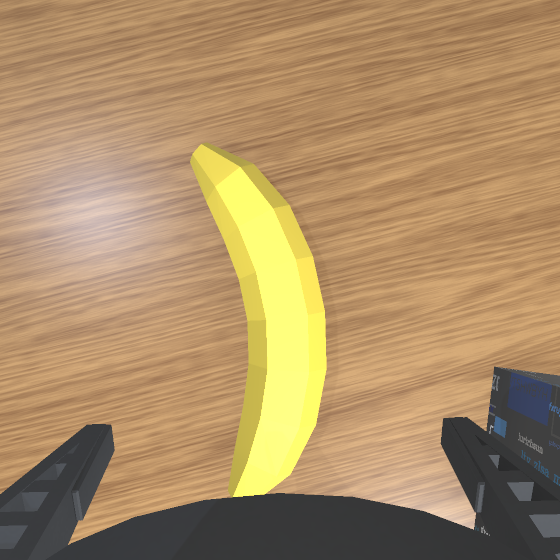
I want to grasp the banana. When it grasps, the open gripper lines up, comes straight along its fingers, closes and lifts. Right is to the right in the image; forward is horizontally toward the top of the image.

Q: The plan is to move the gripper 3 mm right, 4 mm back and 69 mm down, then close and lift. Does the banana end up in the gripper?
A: No.

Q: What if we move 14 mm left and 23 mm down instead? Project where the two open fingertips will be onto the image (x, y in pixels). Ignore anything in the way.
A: [86, 414] and [358, 408]

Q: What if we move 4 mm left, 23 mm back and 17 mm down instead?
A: [115, 514] and [402, 508]
